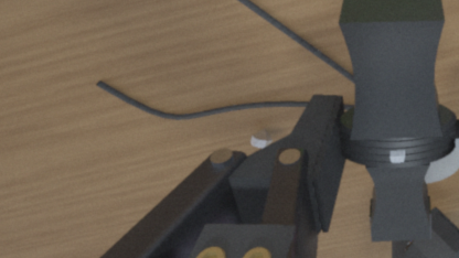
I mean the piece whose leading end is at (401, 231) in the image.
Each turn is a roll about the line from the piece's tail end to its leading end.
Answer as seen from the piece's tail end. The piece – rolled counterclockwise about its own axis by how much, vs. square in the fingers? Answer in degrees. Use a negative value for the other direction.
+5
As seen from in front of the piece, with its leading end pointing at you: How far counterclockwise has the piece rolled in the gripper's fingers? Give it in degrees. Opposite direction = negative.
-5
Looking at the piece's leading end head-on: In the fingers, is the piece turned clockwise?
Yes
